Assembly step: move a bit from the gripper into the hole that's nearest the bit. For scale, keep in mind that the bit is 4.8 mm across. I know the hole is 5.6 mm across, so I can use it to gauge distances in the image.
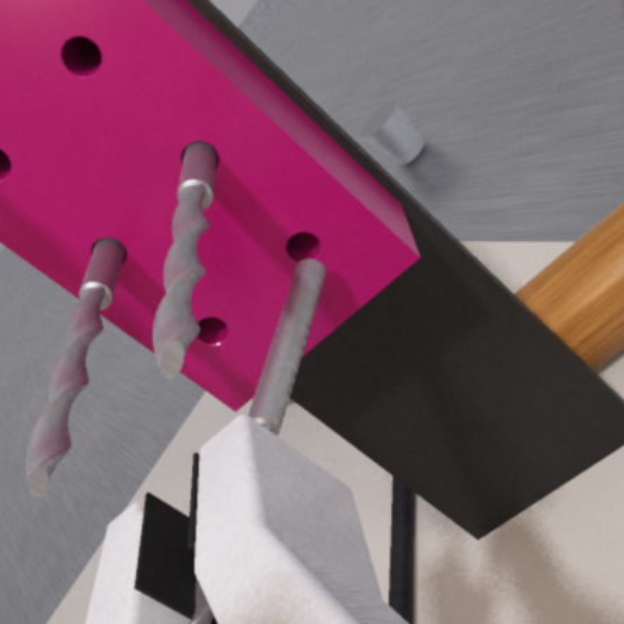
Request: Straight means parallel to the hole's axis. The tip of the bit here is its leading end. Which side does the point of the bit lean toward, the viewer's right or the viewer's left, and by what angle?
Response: The viewer's right, 18°
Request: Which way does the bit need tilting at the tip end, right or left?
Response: Left
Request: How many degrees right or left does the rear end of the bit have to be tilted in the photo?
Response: 18° right.
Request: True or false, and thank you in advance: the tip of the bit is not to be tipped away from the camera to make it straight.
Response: False
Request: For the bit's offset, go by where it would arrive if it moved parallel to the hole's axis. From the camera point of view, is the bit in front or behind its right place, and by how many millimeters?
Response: Behind, 2 mm
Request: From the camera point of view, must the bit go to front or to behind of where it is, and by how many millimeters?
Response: To front, 2 mm
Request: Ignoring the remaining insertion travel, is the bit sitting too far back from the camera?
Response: Yes.
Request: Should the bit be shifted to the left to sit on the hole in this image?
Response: Yes
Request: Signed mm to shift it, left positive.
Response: 1 mm
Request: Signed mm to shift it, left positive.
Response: 1 mm
